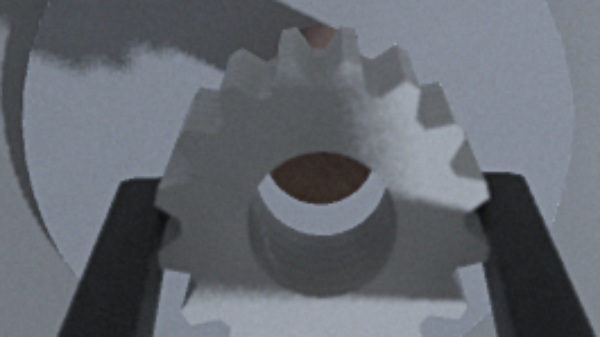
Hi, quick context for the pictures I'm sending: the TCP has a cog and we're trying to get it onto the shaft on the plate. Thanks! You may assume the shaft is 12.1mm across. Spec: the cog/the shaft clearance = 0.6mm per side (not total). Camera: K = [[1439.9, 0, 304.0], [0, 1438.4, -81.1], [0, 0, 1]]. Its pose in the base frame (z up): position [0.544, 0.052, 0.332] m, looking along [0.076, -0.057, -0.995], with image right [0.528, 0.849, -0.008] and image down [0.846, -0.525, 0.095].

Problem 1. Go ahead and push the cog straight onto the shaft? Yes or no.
Yes. It's lined up and straight, so push it straight on.

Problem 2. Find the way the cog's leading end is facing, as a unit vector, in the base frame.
[0.00, 0.00, -1.00]

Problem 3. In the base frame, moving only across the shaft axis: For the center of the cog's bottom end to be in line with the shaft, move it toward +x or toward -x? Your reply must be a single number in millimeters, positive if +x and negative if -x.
0.2

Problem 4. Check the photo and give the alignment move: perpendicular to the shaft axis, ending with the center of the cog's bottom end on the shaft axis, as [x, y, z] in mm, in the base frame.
[0.2, -0.3, 0.0]

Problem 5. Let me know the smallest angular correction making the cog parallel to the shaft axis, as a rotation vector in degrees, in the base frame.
[0, 0, 0]
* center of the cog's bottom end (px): (321, 170)
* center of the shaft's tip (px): (319, 149)
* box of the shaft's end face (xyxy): [263, 93, 376, 204]
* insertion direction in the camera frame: [0.01, -0.10, 1.00]

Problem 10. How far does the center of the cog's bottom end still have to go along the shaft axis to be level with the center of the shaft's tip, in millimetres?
Hard to tell when looking along the axis: about 0 to 15 mm. A side view would help.
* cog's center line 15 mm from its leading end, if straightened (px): (322, 216)
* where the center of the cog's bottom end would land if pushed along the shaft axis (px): (321, 146)
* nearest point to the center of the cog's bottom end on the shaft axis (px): (320, 174)
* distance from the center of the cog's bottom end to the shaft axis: 0.4 mm
